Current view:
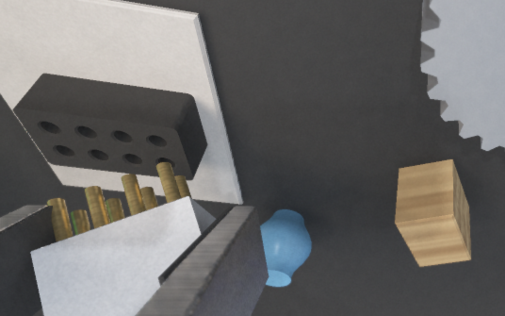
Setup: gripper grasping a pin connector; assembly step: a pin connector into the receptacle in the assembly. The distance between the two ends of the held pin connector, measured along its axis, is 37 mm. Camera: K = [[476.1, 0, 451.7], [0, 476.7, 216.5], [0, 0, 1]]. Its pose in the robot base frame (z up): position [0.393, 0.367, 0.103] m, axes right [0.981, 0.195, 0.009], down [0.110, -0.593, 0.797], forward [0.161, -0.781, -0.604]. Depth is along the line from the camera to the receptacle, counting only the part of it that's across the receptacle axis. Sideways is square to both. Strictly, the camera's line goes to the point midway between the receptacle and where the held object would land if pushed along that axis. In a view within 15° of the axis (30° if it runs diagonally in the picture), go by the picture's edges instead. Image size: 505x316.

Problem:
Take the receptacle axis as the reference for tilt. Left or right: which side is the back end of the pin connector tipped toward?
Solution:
Right

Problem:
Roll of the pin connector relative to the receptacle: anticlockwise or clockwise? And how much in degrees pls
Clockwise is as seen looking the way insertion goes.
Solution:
10 deg anticlockwise

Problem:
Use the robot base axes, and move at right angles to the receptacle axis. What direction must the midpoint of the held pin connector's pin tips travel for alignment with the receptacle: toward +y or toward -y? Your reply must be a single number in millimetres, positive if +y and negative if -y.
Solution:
2

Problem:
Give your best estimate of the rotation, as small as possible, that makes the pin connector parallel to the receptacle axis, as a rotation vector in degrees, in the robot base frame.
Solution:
[-15, -28, 0]

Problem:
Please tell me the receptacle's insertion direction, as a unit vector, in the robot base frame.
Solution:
[0.00, 0.00, -1.00]

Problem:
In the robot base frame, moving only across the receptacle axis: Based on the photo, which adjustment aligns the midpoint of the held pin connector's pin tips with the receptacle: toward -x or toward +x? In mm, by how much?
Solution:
6 mm -x

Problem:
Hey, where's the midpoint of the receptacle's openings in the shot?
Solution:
[110, 147]

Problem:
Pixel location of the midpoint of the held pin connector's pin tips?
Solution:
[120, 189]

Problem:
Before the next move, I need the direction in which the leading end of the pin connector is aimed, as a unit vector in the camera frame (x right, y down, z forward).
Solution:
[-0.41, -0.87, 0.25]

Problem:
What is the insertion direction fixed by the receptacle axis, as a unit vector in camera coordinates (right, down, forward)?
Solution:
[-0.01, -0.80, 0.60]

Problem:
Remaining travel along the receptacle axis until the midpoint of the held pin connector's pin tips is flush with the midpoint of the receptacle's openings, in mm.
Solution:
11 mm

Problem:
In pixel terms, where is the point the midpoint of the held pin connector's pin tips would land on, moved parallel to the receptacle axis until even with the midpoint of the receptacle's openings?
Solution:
[138, 156]
